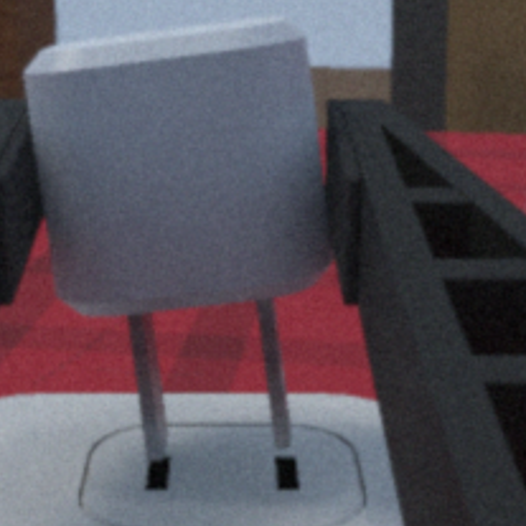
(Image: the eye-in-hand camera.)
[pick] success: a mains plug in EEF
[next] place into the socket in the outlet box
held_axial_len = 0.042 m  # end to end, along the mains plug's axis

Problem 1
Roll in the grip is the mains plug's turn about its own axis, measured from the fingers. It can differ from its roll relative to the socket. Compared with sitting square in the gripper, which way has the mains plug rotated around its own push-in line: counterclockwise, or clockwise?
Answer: It has rotated clockwise, by 3 degrees.
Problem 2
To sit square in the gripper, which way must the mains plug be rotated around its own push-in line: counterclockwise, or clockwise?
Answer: It must be rotated counterclockwise, by 3 degrees.
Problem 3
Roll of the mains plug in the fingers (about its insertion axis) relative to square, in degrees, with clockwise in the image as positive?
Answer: 3°
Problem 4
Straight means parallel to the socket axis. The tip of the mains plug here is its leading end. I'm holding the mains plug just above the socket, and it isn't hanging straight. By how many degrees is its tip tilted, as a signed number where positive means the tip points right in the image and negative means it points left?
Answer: 7°
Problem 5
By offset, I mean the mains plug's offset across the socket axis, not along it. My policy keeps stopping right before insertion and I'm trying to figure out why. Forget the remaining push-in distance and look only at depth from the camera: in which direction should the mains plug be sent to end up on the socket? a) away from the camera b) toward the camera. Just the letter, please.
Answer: b
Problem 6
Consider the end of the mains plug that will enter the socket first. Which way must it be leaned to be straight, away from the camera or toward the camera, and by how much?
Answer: Away from the camera, 4°
